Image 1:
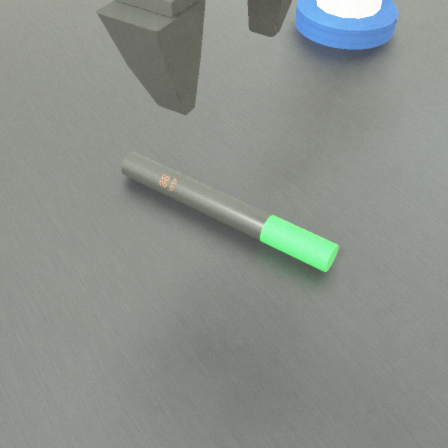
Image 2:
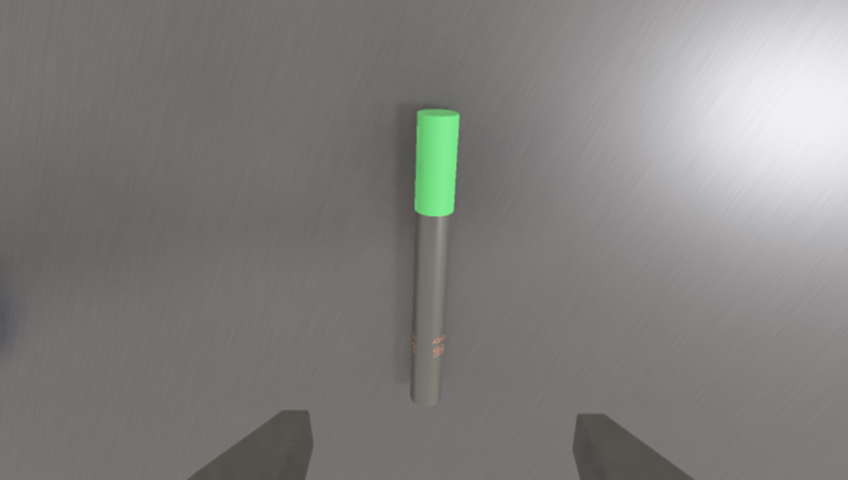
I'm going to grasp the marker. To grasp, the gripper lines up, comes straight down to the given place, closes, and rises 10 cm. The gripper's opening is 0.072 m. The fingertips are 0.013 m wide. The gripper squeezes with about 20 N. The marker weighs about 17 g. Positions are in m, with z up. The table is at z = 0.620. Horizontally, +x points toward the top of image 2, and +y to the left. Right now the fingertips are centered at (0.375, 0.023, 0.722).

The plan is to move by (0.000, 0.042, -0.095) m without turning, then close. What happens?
A finger hits the marker on the way in.

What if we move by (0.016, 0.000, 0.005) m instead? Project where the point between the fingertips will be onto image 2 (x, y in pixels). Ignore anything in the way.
(442, 397)

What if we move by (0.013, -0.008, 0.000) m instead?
(472, 393)

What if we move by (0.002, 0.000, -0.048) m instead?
(441, 324)

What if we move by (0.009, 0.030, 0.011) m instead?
(318, 432)

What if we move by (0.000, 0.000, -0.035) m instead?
(441, 350)
